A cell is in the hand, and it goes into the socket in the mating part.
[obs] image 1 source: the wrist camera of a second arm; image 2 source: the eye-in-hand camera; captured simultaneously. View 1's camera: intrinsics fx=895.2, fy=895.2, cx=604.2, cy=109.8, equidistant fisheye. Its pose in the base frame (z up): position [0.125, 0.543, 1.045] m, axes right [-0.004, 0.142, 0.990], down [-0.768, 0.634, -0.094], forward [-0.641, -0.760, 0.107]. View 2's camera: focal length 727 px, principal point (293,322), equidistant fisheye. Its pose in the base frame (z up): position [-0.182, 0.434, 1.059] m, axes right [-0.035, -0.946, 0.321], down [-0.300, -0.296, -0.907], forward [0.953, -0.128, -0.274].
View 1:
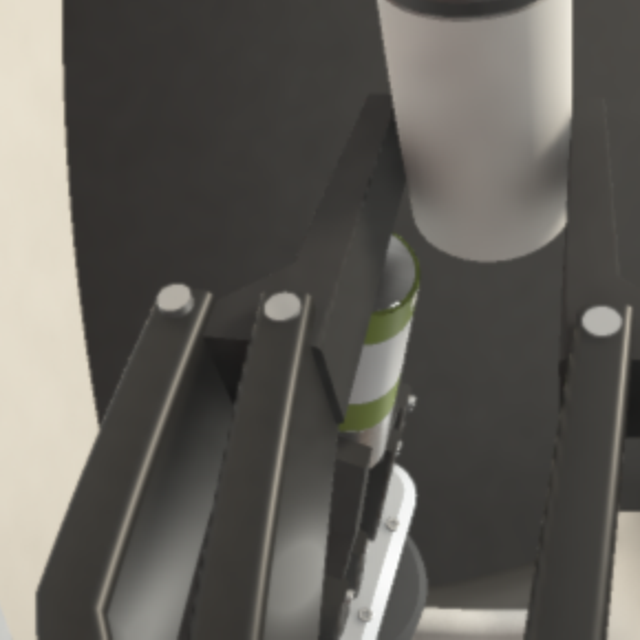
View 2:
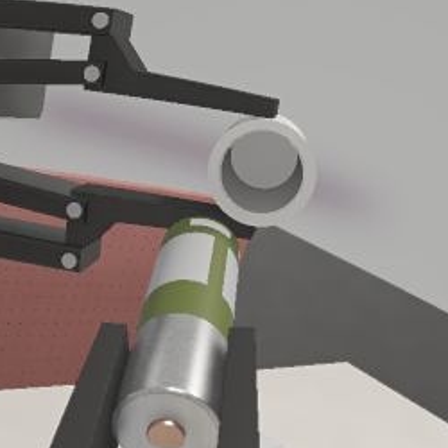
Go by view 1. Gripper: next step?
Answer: Tilt the cell's rear end 14° right and 6° closer to the camera, pivoting on its leading end. Move the cell 25 mm right and 6 mm farther from the camera. Then guide it straight in.
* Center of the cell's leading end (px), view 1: (362,267)
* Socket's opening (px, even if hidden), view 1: (492,200)
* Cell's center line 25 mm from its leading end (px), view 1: (353,340)
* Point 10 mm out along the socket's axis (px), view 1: (495,237)
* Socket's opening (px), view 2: (261,173)
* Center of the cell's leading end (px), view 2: (200,251)
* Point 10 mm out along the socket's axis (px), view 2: (261,178)
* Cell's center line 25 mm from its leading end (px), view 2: (190,302)
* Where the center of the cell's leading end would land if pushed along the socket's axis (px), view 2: (202,247)
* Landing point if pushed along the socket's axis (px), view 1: (357,248)
